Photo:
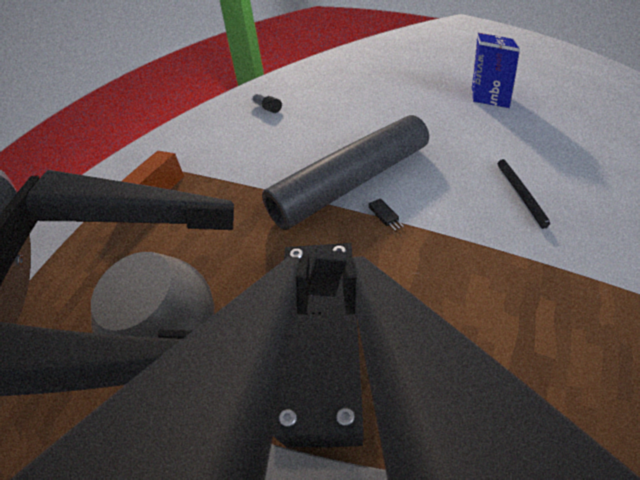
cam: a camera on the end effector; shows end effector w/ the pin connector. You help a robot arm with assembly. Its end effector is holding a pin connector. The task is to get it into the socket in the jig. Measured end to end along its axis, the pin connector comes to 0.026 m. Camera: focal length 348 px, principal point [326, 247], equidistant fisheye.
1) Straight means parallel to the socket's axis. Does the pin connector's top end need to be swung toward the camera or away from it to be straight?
The top end needs to be swung away from the camera.
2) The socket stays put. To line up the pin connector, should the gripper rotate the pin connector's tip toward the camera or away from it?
Rotate the tip 6° toward the camera.
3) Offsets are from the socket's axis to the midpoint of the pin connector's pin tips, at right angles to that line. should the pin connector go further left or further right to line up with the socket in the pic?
further left
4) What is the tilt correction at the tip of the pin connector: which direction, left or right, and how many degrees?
Right, 12°
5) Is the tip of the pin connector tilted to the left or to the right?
The tip is tilted to the left.
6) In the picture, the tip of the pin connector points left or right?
left
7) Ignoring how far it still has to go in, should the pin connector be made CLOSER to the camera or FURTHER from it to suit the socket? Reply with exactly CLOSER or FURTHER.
FURTHER
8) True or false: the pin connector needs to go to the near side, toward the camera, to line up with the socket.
False
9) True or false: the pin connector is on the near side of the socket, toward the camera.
True
